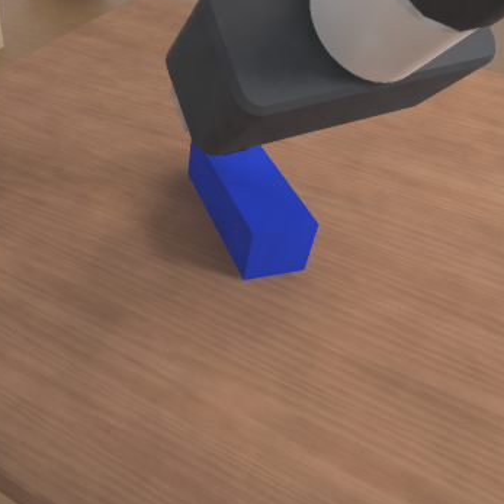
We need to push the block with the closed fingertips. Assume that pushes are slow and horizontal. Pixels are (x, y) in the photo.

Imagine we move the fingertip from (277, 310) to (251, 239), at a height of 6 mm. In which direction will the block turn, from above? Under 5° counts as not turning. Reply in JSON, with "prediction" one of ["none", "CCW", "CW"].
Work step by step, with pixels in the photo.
In the photo, it goes mostly up.
The center of mass is at (244, 195). Projected to the push's height, it's at (241, 210).
The push's line passes through the center of mass.
Pushing up, through the center of mass, slides it with almost no turn.
Answer: {"prediction": "none"}
